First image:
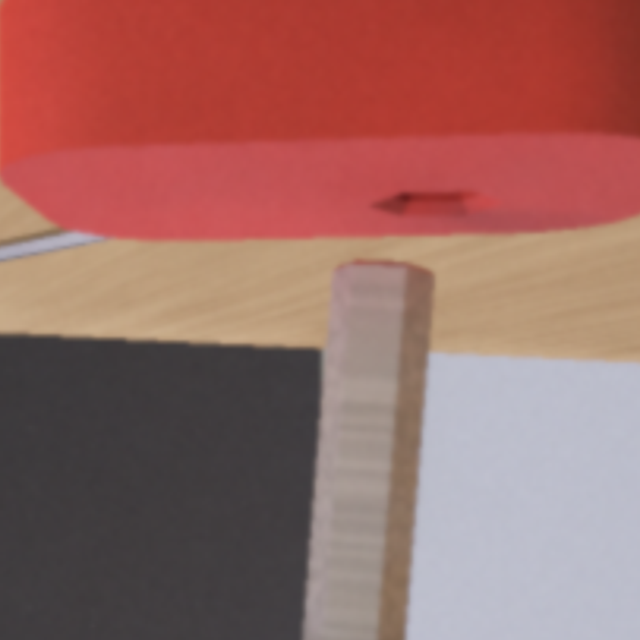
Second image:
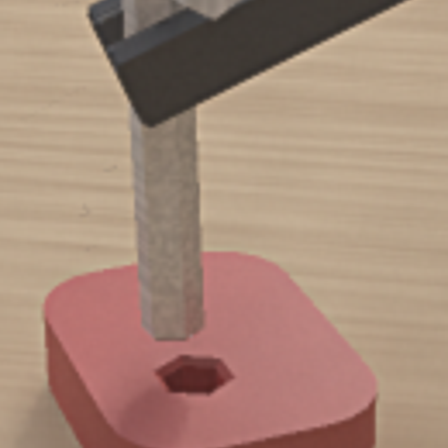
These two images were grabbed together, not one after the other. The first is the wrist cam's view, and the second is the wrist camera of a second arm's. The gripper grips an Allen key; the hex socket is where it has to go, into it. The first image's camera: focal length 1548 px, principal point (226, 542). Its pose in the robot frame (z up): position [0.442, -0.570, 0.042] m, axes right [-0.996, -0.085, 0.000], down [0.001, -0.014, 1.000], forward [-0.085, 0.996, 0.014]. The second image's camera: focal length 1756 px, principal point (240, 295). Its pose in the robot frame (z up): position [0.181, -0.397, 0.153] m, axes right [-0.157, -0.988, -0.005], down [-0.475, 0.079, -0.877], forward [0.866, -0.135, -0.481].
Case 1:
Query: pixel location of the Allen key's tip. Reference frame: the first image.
(384, 266)

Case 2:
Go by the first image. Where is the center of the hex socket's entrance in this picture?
(435, 204)

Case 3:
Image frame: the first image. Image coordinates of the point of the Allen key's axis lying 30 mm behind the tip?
(359, 578)

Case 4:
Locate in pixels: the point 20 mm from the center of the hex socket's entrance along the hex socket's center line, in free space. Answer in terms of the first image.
(435, 416)

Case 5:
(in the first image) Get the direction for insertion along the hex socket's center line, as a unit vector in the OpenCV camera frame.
[0.00, -1.00, -0.01]

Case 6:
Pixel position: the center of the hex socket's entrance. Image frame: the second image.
(194, 374)

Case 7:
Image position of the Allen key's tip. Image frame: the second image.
(173, 330)

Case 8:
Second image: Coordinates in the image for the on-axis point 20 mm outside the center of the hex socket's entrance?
(191, 259)

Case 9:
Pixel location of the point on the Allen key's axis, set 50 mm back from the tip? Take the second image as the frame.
(157, 14)

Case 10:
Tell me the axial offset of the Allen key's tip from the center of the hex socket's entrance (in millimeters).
5.5 mm

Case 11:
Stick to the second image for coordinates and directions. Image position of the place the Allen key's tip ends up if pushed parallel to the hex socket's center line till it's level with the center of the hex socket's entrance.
(174, 361)

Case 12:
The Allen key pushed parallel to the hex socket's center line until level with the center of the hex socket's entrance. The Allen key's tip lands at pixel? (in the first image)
(384, 209)

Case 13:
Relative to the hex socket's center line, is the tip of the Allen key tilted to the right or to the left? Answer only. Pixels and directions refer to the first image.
right

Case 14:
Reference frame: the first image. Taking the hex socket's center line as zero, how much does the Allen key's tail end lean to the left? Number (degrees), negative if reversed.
4.5

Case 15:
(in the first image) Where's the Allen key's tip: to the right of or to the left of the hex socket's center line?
left

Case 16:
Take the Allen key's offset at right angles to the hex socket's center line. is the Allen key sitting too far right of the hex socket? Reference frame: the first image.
no

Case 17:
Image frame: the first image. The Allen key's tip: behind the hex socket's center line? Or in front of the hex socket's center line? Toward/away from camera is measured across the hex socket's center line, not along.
behind

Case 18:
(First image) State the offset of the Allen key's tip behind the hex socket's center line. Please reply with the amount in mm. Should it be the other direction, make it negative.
1.6
